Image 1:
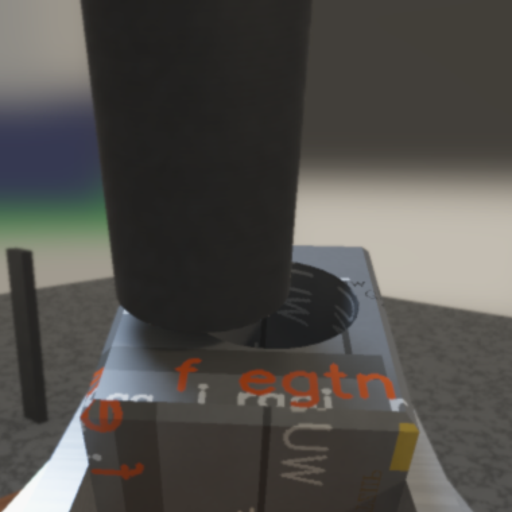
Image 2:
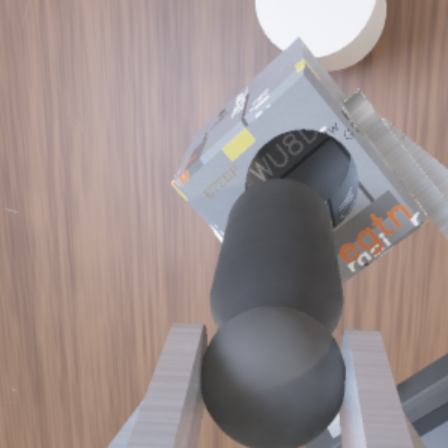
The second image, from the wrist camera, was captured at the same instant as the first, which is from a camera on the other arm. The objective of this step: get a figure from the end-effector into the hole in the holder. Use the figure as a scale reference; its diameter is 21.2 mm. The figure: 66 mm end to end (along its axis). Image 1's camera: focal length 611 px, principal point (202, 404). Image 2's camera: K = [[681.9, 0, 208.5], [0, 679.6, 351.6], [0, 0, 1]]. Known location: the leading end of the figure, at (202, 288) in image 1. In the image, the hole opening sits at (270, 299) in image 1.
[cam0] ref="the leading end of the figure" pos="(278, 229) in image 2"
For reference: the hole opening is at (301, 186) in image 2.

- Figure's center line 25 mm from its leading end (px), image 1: (197, 58)
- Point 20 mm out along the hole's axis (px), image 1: (280, 136)
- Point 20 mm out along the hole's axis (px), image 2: (304, 220)
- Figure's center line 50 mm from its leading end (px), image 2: (273, 353)
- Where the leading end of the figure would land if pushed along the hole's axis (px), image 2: (278, 224)
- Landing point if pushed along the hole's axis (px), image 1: (202, 310)

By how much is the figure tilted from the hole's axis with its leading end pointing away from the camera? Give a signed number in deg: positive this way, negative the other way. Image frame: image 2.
0

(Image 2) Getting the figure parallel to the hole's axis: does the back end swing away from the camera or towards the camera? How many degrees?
0°

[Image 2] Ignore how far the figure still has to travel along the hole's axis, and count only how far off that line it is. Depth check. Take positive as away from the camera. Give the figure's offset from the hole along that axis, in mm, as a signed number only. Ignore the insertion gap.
+7.7

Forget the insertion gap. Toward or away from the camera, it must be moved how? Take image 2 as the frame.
Toward the camera

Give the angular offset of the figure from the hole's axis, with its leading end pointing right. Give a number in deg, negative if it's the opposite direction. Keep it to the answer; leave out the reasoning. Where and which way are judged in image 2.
1
